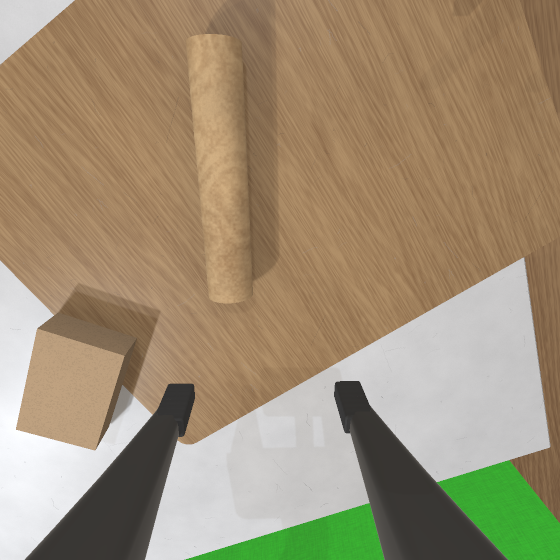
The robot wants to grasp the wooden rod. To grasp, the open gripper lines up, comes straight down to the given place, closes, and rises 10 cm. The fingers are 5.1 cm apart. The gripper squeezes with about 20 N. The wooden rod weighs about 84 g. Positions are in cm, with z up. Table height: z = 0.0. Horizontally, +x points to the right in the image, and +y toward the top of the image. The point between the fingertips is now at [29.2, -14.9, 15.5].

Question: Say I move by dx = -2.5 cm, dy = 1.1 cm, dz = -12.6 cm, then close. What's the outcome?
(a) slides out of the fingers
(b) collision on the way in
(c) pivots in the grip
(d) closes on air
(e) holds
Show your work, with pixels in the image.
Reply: Open fingertips: [192, 263] and [266, 263]
Their height above the table: 2.9 cm
Way in: clear.
The fingers overlap it by 0.4 cm from their tips.
They meet a corner or a slope.
That's too steep for friction to hold.
Answer: a

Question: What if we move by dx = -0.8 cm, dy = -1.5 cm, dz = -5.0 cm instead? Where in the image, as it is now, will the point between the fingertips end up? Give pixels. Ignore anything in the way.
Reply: [250, 352]

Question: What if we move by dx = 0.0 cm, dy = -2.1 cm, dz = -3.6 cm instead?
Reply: [265, 379]

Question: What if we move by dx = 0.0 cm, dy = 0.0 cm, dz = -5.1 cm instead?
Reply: [265, 325]

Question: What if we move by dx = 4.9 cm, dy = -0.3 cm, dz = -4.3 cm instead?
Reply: [364, 337]

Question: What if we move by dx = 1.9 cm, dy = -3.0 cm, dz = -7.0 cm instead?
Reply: [298, 356]

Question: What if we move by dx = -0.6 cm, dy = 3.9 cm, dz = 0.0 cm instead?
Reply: [246, 290]

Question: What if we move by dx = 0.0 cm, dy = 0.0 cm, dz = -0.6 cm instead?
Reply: [265, 379]

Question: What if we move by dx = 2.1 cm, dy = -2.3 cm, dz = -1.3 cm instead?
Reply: [315, 414]
